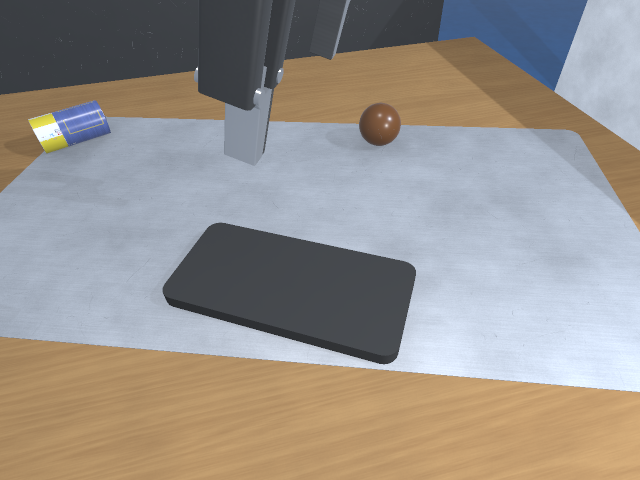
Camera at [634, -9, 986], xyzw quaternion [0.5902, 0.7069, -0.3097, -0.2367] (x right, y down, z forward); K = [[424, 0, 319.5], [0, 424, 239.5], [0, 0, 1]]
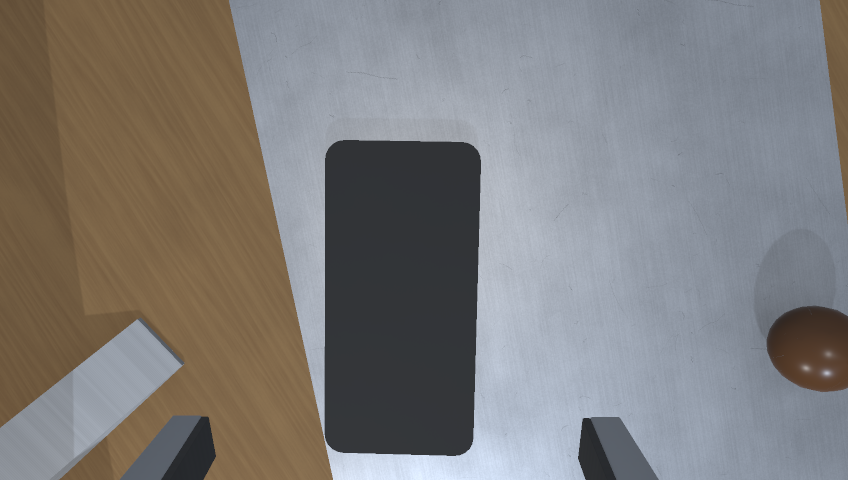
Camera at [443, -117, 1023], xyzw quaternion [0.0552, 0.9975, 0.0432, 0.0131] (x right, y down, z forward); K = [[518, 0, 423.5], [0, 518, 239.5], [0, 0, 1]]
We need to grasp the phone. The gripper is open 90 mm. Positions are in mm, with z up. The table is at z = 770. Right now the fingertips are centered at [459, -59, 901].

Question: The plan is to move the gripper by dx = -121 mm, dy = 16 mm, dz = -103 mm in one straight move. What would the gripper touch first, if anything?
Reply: The ball
